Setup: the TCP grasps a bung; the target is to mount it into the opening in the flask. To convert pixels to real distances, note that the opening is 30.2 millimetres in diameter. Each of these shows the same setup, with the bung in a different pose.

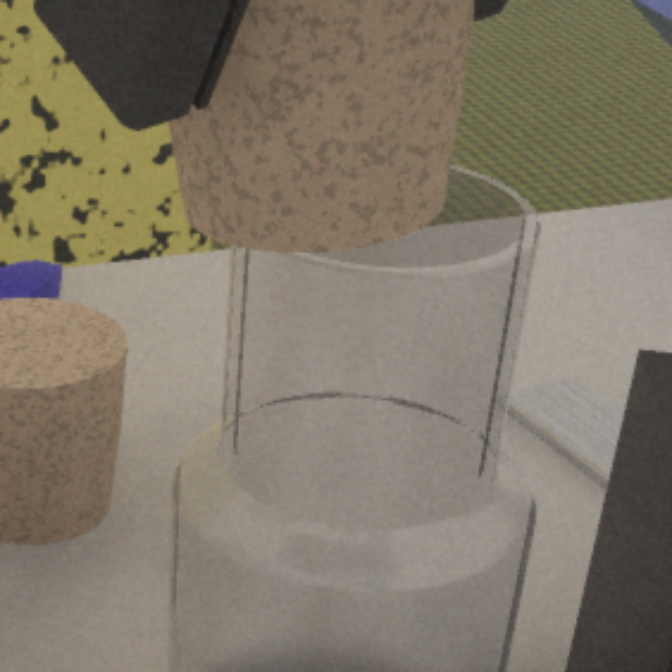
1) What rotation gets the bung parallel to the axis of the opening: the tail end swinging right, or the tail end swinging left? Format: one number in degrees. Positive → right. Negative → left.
5
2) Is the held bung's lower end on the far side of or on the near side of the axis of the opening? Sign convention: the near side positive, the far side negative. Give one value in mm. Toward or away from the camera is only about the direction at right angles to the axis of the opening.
15
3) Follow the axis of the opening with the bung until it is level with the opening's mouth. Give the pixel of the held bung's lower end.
(308, 262)

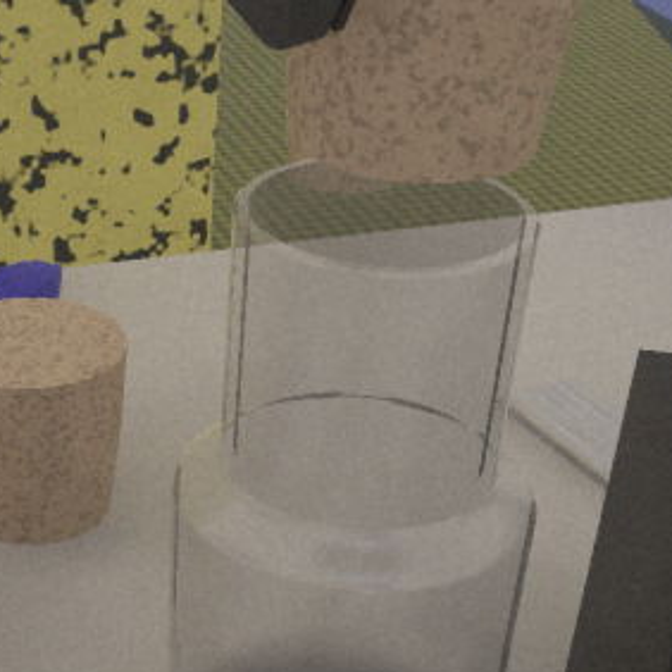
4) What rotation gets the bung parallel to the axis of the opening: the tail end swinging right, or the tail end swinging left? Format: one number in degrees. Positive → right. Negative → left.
0
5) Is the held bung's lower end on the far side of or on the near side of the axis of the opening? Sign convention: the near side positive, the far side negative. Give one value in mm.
2
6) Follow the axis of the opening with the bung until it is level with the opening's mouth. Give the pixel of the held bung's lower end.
(401, 217)

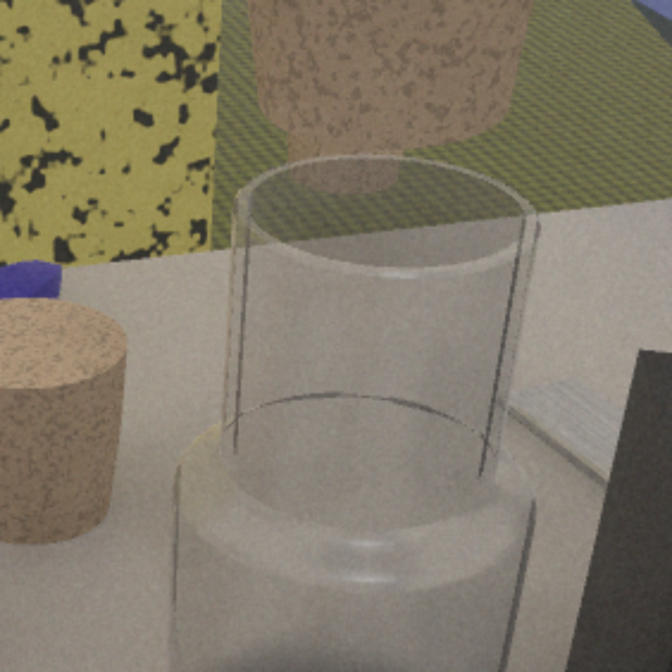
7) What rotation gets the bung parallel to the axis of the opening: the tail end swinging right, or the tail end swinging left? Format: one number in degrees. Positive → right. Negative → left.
3
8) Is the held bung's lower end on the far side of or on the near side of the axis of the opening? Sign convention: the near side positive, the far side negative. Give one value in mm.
2
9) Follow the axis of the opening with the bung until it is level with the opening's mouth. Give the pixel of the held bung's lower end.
(370, 214)

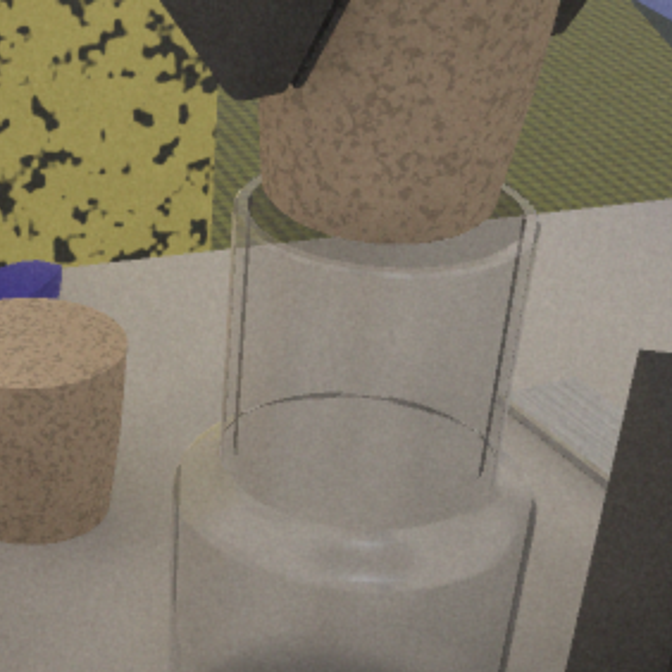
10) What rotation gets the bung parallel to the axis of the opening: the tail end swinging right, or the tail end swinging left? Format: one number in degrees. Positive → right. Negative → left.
-2
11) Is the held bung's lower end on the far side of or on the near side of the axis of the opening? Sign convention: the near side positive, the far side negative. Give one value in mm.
-2
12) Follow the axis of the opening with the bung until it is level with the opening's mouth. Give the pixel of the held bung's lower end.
(376, 201)

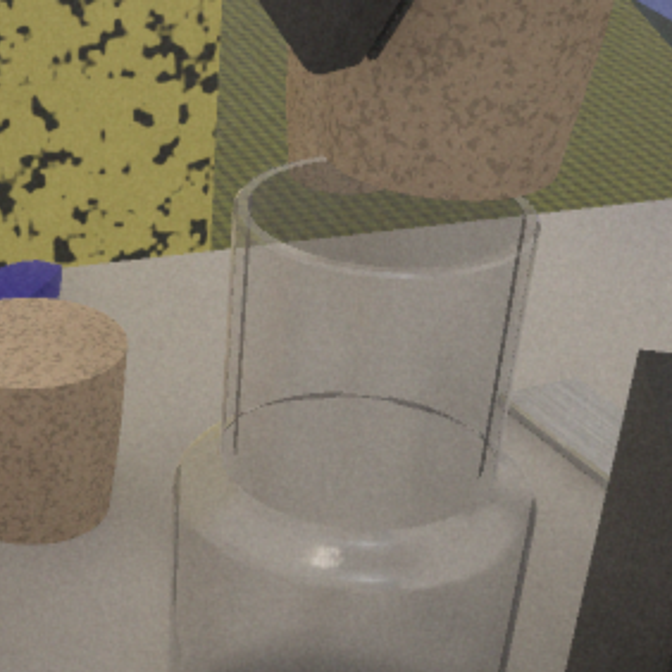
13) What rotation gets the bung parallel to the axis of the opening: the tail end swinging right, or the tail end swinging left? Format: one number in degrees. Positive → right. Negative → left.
-2
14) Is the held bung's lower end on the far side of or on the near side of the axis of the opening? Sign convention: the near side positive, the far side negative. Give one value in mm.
-5
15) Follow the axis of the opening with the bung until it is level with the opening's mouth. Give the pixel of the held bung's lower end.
(433, 195)

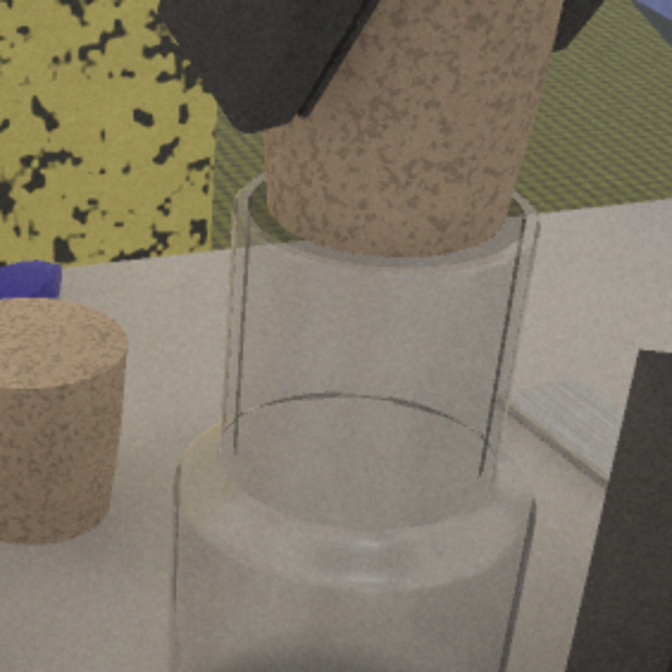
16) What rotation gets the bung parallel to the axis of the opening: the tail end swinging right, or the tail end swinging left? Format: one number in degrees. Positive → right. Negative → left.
0
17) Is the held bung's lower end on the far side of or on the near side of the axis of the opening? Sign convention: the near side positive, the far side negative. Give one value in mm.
0
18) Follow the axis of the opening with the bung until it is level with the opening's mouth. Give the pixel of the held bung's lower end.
(385, 209)

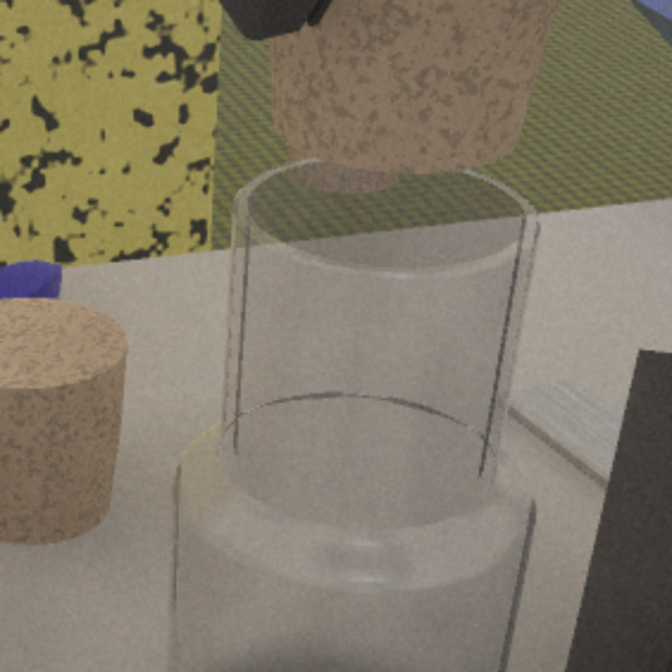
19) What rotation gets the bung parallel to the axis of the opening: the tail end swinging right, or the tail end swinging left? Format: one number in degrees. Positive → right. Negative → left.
0
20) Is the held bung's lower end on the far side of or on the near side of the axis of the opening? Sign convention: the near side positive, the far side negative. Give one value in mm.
0
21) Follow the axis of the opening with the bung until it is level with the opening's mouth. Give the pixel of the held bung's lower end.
(386, 208)

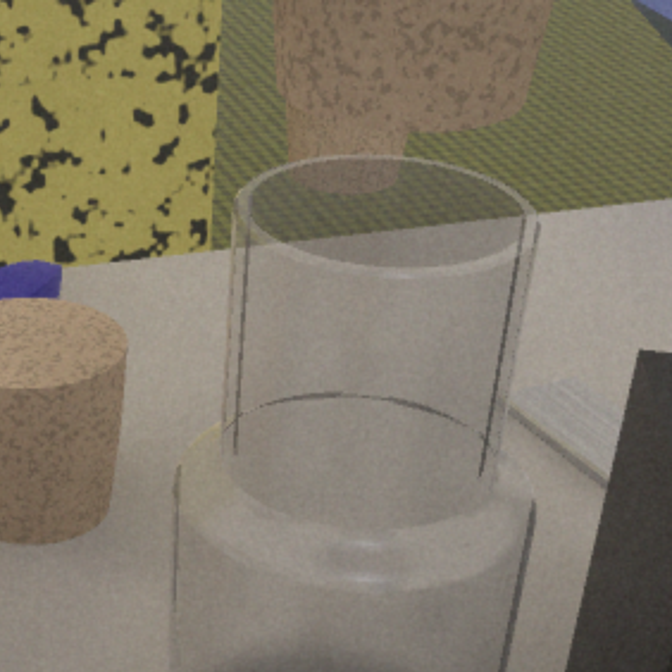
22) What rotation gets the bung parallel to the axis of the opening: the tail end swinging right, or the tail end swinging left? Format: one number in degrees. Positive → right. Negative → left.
0
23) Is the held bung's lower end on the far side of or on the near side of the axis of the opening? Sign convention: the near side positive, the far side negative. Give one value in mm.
0
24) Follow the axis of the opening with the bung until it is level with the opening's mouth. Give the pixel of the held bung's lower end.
(386, 209)
